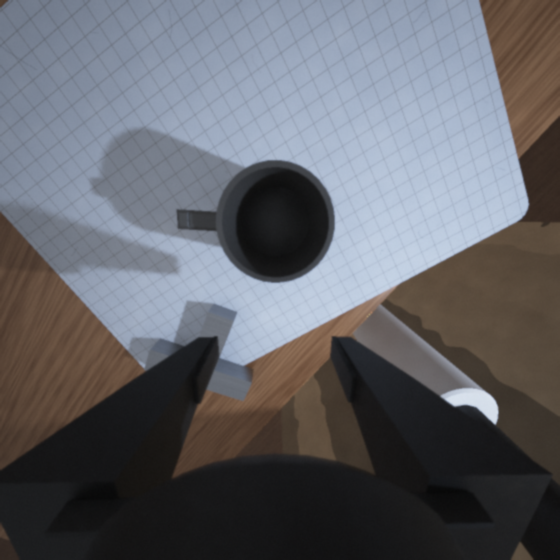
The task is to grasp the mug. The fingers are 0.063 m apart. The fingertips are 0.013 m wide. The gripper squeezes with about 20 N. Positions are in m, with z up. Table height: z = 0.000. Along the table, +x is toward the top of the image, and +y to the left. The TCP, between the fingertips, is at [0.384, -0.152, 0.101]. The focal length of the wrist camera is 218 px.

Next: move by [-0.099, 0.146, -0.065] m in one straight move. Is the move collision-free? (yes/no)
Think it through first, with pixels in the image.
Path of the gripper's tip: [275, 346] to [124, 399]
Height above the table: 0.101 m to 0.036 m
Nothing is in the way.
Answer: yes

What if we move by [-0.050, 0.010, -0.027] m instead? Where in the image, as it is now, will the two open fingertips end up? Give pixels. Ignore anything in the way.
[219, 385] and [304, 384]

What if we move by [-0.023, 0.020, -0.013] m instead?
[196, 365] and [293, 365]

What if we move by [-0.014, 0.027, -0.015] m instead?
[184, 352] and [282, 352]

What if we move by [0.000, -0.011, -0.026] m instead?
[244, 324] and [336, 324]
